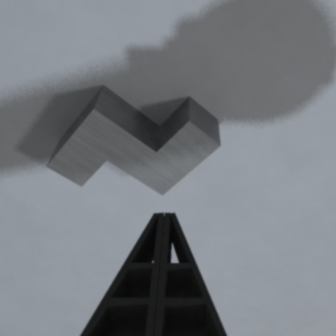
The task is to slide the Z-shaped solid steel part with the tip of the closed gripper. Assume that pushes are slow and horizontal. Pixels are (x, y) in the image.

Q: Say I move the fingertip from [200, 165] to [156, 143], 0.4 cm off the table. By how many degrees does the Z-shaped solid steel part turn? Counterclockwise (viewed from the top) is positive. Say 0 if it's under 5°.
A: 0

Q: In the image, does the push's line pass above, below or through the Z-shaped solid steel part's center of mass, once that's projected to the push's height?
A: Through it

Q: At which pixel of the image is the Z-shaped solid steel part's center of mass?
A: [134, 142]

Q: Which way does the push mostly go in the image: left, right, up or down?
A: left
